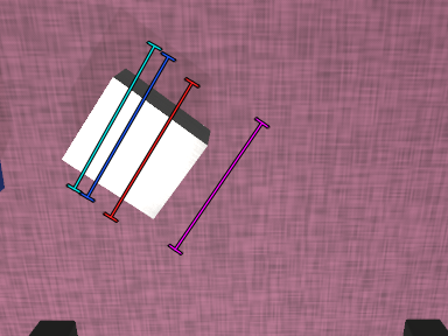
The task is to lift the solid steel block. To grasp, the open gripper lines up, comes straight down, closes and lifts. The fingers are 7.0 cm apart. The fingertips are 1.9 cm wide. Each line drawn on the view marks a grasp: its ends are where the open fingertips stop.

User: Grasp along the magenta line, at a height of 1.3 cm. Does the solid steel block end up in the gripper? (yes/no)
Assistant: no
